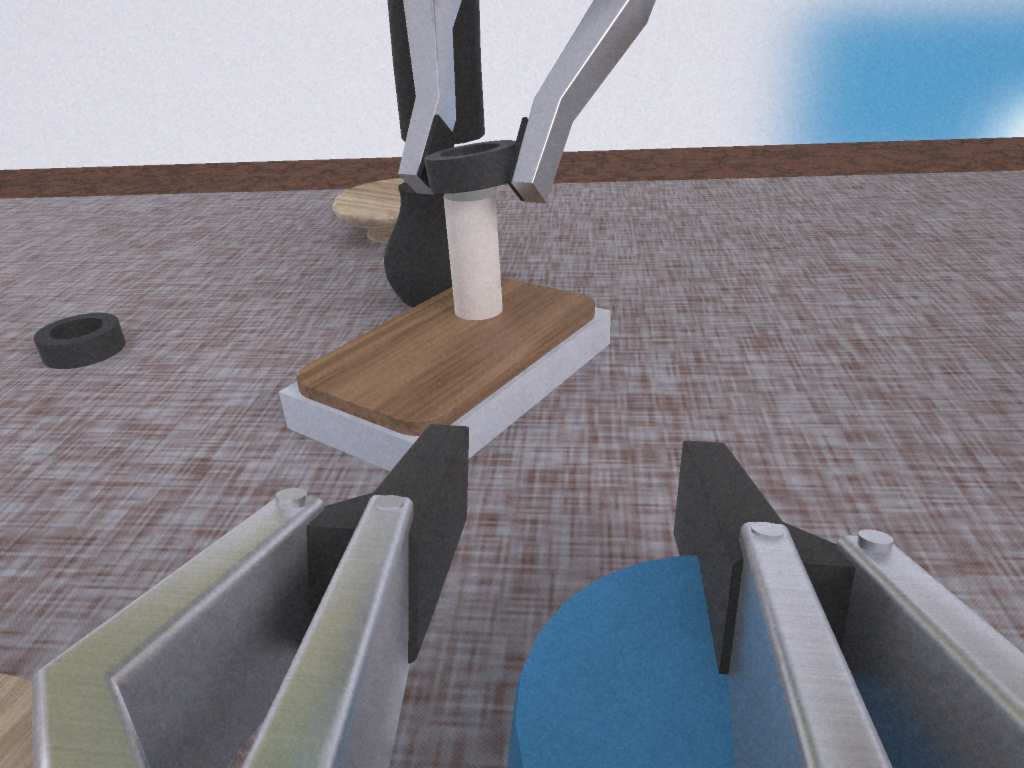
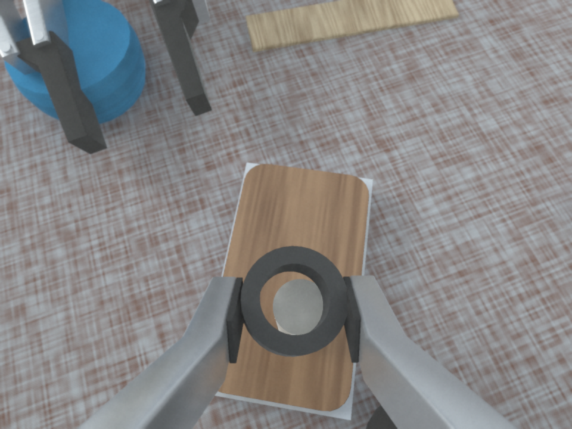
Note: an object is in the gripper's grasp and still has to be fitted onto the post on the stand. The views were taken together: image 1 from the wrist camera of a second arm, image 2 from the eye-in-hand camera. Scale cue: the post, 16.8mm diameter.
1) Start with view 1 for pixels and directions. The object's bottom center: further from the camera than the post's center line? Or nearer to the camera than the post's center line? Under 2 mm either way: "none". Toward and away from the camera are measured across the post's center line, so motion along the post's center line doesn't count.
none
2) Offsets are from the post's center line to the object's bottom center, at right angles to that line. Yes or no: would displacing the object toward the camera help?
No
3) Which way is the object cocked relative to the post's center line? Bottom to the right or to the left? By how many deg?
right, 6°
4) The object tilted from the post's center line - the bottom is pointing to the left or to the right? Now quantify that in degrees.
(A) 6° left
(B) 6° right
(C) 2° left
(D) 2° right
B
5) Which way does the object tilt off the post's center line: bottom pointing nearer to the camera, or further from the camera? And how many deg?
nearer, 4°
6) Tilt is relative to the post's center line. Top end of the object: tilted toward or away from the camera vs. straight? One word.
away
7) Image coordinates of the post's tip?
(469, 194)
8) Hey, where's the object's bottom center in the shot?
(476, 182)
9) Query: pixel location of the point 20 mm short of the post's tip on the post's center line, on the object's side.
(464, 130)
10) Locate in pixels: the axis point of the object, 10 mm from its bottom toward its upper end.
(470, 150)
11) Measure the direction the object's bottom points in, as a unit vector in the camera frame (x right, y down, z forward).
[0.16, 0.89, 0.42]
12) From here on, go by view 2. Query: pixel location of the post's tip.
(300, 306)
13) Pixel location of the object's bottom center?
(290, 303)
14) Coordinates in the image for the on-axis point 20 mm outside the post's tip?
(301, 293)
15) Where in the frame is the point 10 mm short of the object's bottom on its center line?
(295, 298)
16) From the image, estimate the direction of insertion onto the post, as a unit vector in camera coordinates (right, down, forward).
[0.02, 0.38, 0.93]
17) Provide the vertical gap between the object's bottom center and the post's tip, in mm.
4.1 mm
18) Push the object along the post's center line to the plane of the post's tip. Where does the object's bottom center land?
(291, 306)
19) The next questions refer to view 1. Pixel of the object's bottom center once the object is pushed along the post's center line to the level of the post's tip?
(476, 194)
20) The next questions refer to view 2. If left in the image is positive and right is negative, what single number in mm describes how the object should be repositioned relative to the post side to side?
-2.8 mm
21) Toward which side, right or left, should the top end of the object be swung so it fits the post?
left
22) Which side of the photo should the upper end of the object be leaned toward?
The left.
